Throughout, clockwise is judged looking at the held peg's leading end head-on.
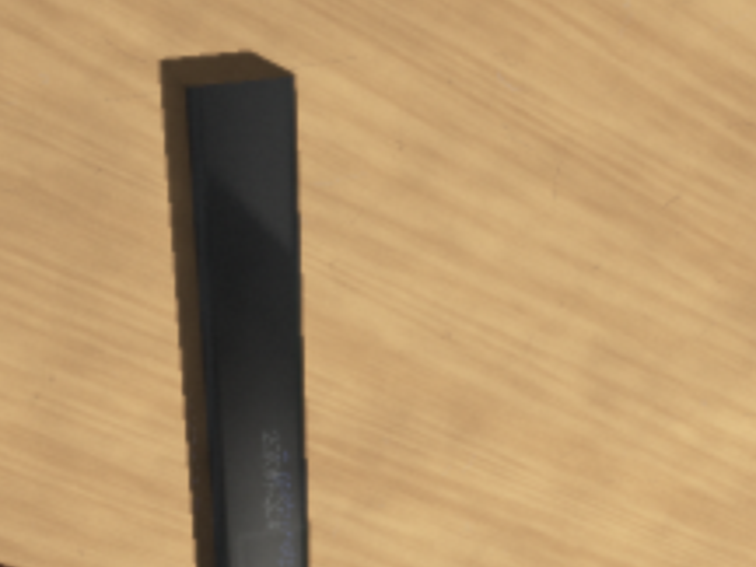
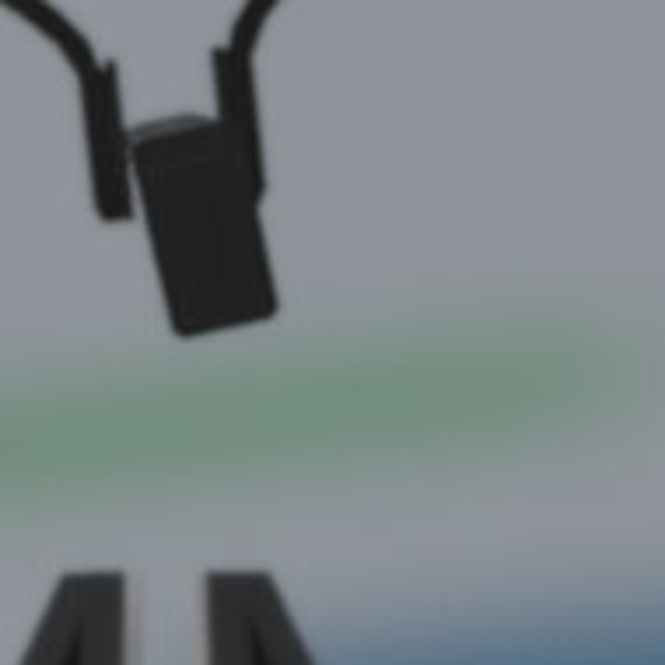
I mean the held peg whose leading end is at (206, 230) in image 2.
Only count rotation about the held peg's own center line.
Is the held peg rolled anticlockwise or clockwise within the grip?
Anticlockwise
